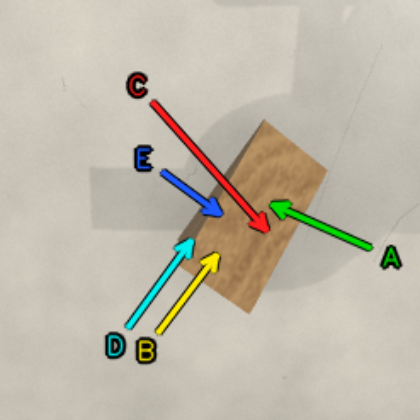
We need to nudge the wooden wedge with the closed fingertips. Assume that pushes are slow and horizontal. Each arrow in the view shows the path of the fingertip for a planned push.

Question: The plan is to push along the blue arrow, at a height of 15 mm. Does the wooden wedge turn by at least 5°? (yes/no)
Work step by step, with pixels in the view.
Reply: The push goes from [163, 172] to [219, 213].
In the view, it goes mostly right.
The center of mass is at [241, 229].
The push's line passes through the center of mass.
Pushing right, through the center of mass, slides it with almost no turn.
Answer: no
